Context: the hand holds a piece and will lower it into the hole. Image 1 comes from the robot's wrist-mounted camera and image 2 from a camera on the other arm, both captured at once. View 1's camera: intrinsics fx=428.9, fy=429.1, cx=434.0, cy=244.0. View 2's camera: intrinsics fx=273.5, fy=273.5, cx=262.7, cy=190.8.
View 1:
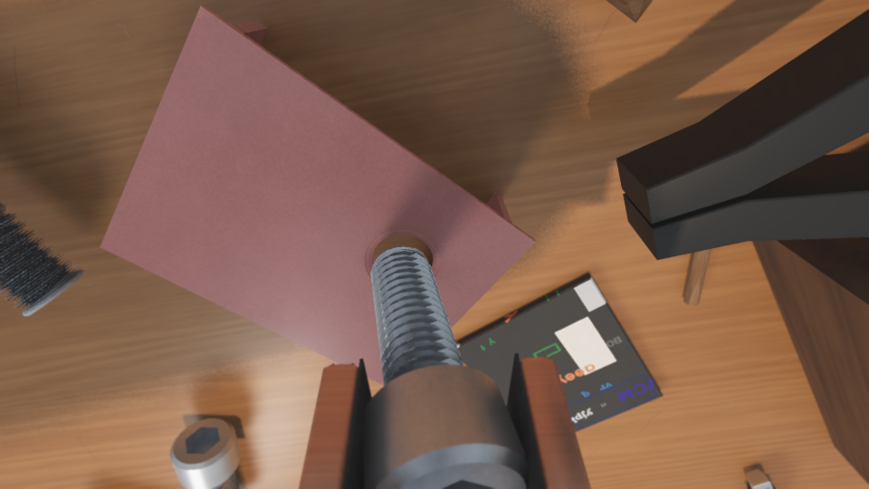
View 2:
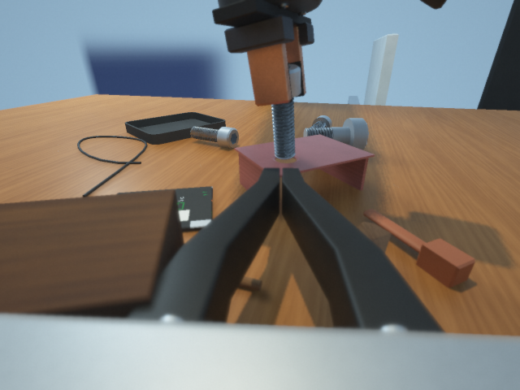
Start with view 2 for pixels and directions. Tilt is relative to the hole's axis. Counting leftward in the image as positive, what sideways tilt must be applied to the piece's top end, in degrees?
-4.3°

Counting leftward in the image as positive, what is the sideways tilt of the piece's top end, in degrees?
4.3°

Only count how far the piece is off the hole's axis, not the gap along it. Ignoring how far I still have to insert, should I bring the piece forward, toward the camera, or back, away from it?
I should bring it forward.

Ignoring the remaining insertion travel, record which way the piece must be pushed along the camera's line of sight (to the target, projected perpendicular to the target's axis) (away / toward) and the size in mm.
Toward, 0.8 mm

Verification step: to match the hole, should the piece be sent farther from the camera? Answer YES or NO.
NO

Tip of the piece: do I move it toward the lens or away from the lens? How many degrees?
Toward the lens, 9.2°

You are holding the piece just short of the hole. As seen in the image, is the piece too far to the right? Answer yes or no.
No

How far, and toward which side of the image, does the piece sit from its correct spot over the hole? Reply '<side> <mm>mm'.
left 0.7mm
